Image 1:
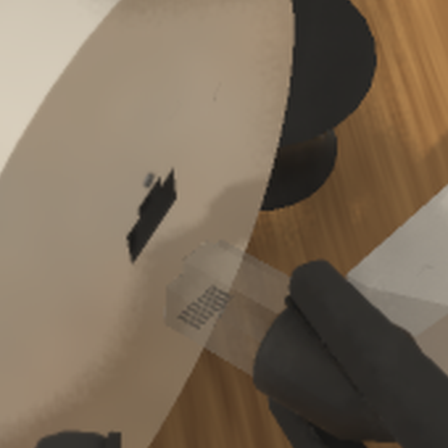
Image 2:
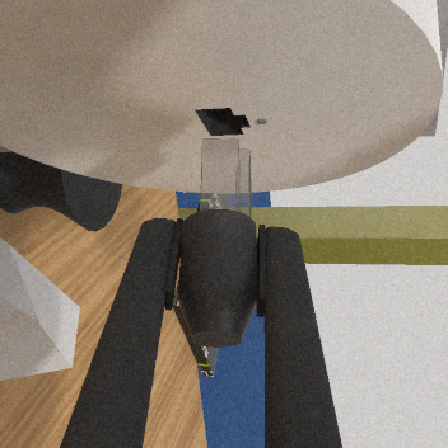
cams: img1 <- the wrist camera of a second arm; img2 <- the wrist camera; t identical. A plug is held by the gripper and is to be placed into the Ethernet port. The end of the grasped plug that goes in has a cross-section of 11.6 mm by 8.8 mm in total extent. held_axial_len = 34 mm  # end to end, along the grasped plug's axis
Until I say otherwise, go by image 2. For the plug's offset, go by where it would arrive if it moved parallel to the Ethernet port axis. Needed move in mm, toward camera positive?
-8.1 mm
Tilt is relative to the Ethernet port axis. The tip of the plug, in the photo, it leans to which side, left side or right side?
left
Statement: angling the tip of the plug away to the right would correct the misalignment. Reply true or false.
true
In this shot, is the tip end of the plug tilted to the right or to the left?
It's tilted to the left.
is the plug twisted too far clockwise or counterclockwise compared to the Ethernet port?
clockwise
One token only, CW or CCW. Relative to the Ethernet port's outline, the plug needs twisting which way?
CCW
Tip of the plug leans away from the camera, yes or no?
Yes
